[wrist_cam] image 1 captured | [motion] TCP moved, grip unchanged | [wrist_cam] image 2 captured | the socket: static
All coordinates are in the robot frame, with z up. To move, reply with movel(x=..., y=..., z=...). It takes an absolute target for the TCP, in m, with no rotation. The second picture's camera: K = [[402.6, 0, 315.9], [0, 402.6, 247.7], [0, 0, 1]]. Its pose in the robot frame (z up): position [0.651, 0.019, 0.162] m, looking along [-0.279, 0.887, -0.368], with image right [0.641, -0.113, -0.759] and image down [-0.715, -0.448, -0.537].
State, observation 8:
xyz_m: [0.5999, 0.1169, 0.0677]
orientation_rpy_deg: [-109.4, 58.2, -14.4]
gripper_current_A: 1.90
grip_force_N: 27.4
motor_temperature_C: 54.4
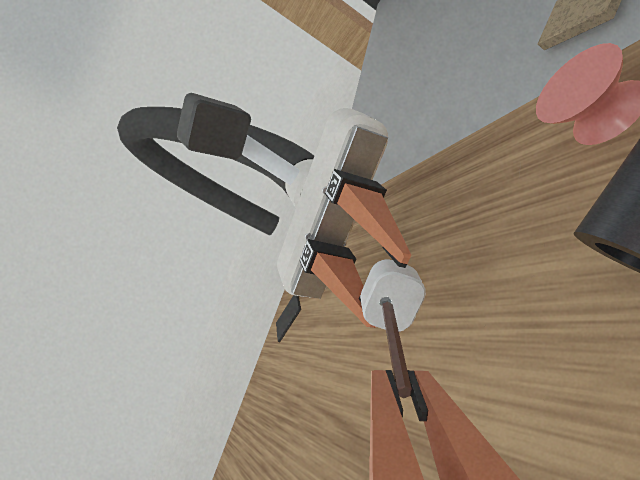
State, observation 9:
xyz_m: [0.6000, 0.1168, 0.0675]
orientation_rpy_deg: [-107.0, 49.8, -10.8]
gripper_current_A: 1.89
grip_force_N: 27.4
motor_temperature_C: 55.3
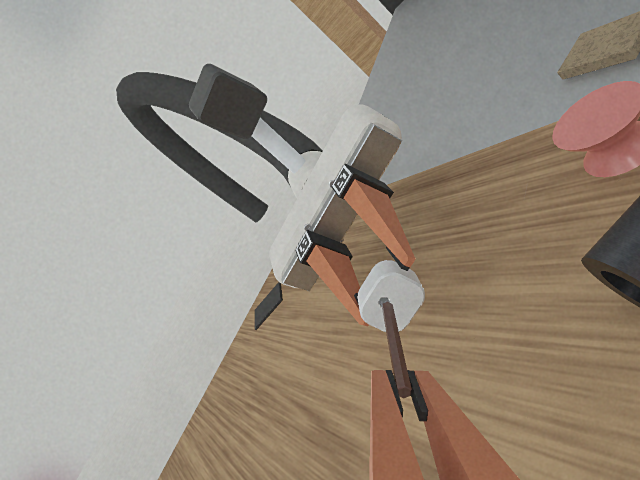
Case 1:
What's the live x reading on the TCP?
0.6000
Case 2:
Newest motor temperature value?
55.3 C
